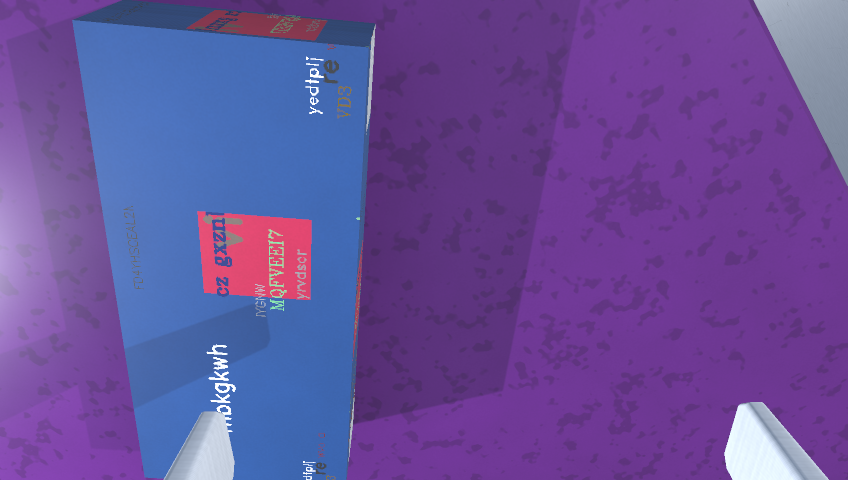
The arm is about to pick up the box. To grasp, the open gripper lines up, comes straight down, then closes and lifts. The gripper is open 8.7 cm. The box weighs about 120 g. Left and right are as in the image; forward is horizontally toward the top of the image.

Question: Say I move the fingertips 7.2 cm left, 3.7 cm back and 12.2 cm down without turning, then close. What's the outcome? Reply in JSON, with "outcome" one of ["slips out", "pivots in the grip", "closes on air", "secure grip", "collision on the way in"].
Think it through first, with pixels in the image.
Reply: Open fingertips: [129, 264] and [369, 260]
Their height above the table: 1.1 cm
Way in: clear.
The fingers overlap it by 2.4 cm from their tips.
Width at the pads: 7.9 cm
Once gripped, the pads press on it about 5° from head-on.
Weight: about 120 g
Center of mass: [248, 273], 0.1 cm horizontally from the middle of where it's gripped
The pads can hold that.
Answer: {"outcome": "secure grip"}

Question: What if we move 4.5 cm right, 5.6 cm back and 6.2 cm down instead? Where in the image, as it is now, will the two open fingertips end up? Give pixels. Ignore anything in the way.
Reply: [460, 419] and [751, 414]

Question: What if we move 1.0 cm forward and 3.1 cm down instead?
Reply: [260, 289] and [678, 282]

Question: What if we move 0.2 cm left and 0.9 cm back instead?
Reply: [228, 477] and [710, 468]
